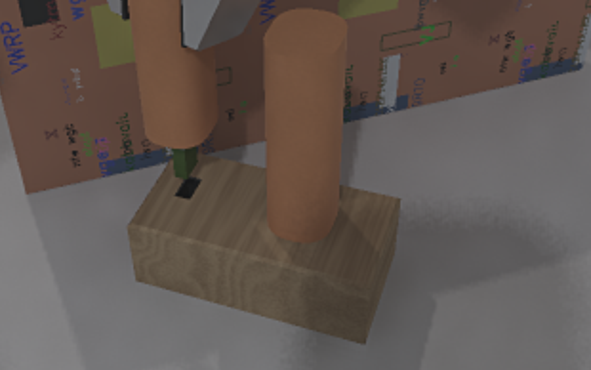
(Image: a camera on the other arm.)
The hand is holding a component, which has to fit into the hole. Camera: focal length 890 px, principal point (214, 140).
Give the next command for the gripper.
It's lined up and straight, so guide it straight in.

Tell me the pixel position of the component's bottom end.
(186, 169)

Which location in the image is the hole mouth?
(188, 187)

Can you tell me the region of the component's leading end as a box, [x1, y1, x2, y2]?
[174, 159, 198, 180]

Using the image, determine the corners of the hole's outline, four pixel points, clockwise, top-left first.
(187, 176), (200, 179), (189, 198), (176, 195)

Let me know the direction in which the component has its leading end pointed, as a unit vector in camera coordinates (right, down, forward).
[0.05, 0.77, 0.64]

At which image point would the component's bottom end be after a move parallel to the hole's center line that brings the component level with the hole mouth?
(188, 187)

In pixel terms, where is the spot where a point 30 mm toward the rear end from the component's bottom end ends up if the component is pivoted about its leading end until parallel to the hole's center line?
(174, 44)

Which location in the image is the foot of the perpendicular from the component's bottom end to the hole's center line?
(186, 169)
